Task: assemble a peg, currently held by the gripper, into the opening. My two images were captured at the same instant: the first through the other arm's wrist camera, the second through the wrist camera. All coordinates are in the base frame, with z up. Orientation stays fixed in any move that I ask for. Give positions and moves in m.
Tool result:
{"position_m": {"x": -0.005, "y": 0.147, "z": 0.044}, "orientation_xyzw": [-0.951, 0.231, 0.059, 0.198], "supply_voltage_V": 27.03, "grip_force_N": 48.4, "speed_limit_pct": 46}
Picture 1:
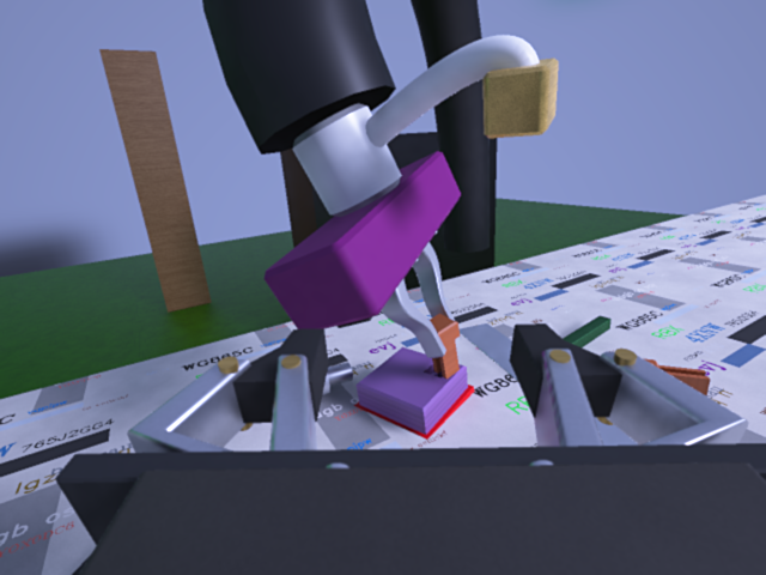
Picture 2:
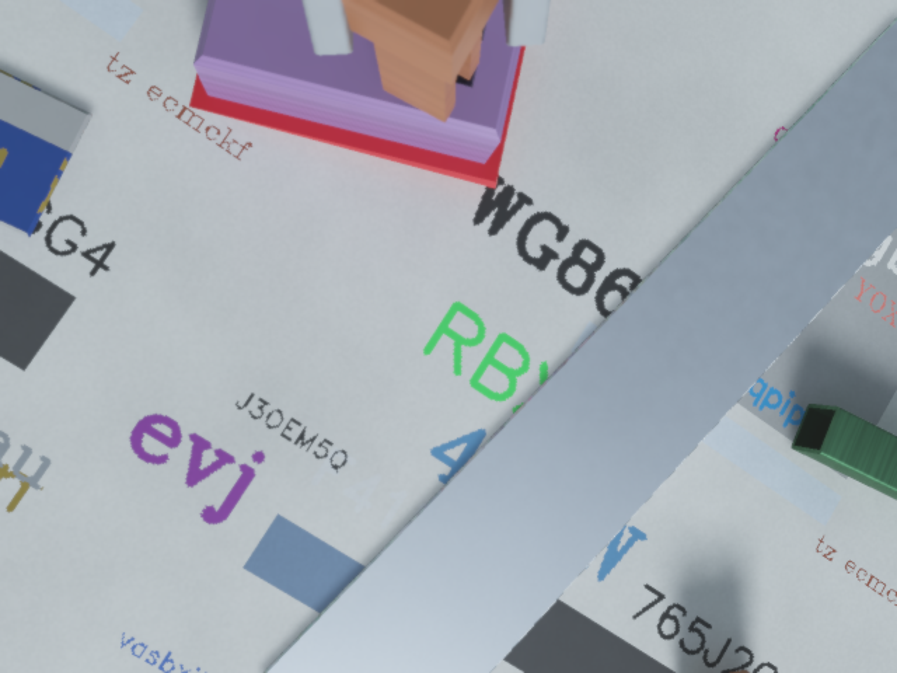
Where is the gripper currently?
{"x": -0.005, "y": 0.147, "z": 0.044}
